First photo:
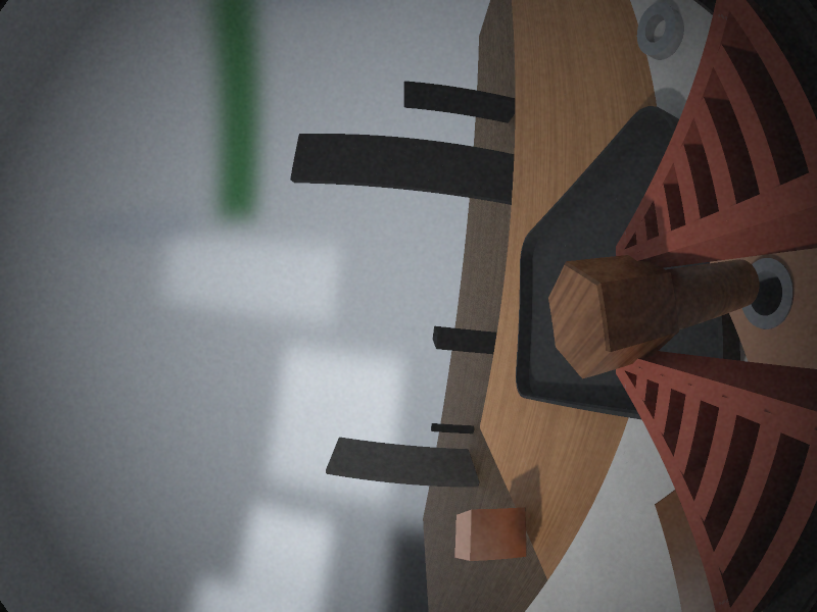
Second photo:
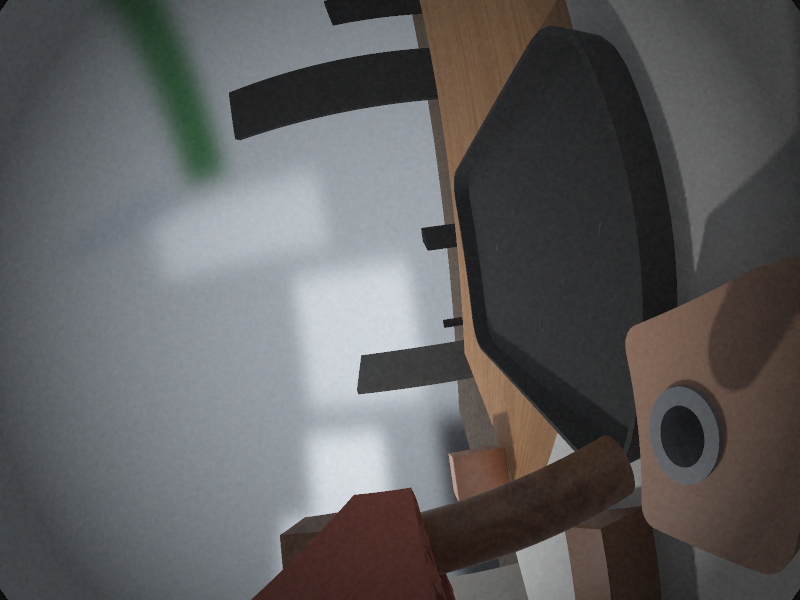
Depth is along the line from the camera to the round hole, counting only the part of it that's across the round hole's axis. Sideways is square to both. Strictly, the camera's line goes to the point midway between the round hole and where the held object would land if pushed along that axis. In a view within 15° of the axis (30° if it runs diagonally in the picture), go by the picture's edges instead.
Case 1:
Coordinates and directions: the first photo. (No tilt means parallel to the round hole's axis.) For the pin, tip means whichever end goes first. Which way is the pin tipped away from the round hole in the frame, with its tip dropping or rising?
rising
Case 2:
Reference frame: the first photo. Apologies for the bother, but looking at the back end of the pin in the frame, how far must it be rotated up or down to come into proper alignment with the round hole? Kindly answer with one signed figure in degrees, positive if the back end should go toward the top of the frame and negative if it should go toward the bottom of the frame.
+13°
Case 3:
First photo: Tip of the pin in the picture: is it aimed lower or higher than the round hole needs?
higher
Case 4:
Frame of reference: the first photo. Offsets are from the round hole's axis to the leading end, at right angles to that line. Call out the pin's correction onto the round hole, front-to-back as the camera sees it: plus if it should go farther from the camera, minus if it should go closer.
-0.9 mm
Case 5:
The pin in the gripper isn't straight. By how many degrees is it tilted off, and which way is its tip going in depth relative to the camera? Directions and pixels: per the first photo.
5°, tip away from the camera
